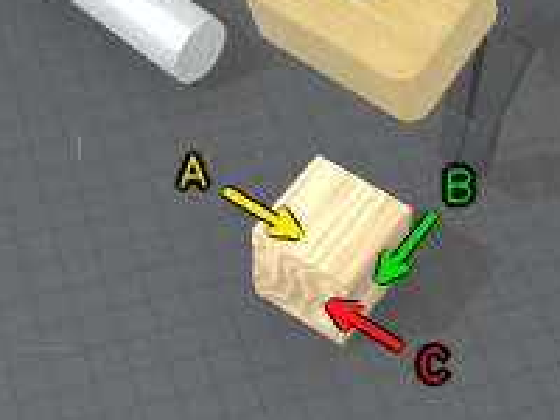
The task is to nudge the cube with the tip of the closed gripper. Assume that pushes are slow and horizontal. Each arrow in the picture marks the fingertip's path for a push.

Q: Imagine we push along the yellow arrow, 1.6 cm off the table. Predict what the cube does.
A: It slides along with almost no turn.
